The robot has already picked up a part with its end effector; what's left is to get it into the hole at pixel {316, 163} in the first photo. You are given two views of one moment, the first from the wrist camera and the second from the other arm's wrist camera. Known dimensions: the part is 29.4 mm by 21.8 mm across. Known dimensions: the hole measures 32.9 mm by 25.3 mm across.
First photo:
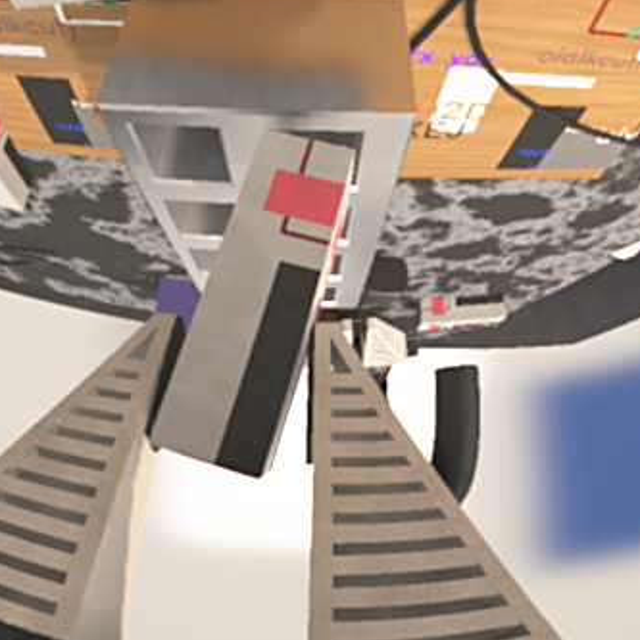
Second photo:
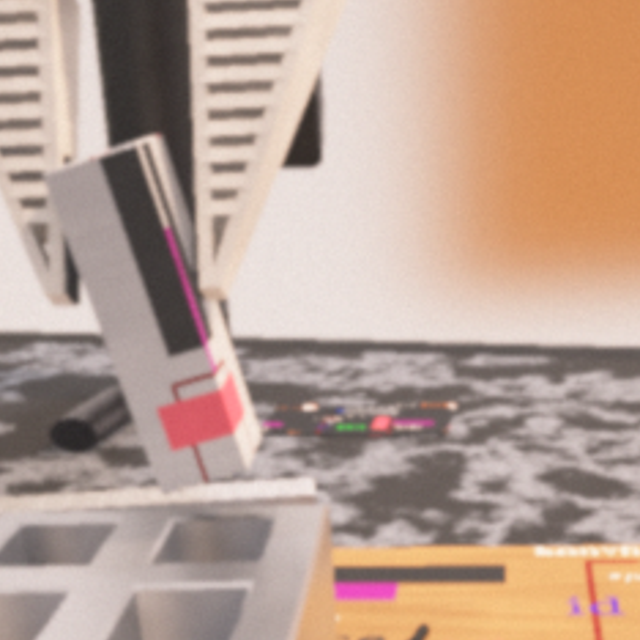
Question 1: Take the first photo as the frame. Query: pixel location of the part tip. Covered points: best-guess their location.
(309, 168)
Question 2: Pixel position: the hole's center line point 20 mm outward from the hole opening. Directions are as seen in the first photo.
(315, 225)
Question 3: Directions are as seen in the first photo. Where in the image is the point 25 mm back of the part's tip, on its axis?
(281, 258)
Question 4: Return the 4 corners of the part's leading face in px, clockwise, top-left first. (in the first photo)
(266, 129), (353, 148), (347, 201), (273, 184)
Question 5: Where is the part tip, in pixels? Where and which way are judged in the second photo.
(213, 465)
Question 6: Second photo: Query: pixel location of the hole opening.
(214, 537)
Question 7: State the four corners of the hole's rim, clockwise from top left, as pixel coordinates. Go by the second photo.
(175, 517), (274, 514), (257, 559), (148, 562)
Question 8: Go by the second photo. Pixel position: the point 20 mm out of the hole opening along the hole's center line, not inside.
(206, 455)
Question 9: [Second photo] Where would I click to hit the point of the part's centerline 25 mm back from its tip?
(179, 367)
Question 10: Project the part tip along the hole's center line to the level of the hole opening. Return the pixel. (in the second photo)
(218, 513)
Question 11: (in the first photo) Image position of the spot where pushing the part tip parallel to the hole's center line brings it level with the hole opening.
(310, 128)
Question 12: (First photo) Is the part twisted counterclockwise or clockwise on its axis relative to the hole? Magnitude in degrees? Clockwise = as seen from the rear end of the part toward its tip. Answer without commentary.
1 deg counterclockwise
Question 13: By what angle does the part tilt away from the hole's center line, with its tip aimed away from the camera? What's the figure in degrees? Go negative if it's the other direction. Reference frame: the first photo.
-1
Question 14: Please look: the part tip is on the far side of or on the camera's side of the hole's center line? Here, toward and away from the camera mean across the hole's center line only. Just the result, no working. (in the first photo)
camera's side
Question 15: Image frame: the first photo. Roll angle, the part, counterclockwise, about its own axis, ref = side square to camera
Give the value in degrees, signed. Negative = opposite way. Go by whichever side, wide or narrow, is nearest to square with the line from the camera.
9
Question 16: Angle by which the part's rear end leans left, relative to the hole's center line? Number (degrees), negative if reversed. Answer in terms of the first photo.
14
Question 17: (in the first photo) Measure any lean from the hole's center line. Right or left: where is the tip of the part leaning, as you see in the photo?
right
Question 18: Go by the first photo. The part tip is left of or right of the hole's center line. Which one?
left
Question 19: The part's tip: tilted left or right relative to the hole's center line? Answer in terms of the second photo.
right
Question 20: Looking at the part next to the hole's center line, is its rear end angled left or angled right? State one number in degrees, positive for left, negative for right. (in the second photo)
14
